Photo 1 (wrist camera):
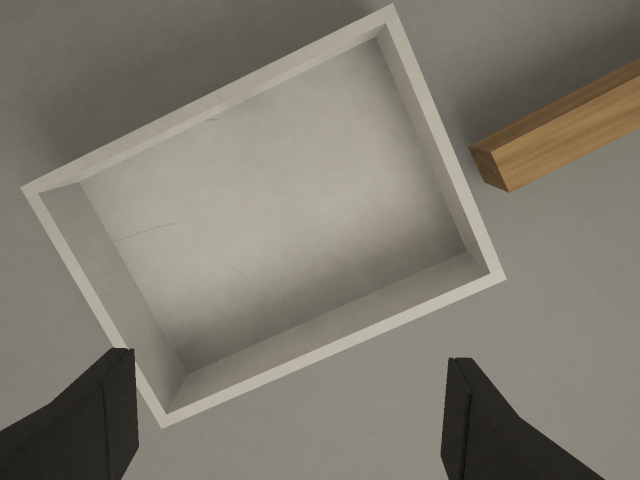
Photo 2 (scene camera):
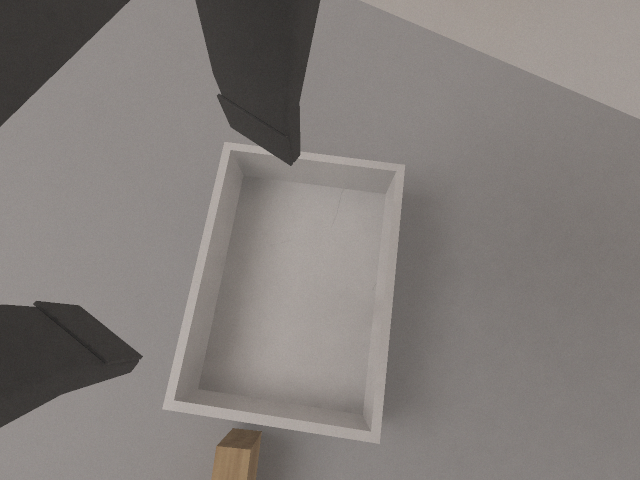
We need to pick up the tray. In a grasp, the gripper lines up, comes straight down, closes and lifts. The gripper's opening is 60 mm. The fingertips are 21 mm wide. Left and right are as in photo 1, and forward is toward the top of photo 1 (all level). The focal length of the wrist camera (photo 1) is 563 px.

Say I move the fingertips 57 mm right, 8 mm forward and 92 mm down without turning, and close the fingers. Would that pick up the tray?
Yes
